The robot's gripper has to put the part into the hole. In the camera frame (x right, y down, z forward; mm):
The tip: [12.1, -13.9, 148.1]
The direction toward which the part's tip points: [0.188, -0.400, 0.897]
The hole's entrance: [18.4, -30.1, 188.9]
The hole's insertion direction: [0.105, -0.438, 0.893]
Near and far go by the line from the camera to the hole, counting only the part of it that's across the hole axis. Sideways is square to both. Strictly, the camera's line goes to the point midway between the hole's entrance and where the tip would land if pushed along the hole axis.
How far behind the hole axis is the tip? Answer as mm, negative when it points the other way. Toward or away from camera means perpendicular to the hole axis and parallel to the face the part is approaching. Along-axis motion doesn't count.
-3
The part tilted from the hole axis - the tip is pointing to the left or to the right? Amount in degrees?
5° right
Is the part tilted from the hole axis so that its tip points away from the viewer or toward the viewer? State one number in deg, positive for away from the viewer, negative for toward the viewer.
2
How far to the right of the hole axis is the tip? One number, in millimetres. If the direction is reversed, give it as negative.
-2
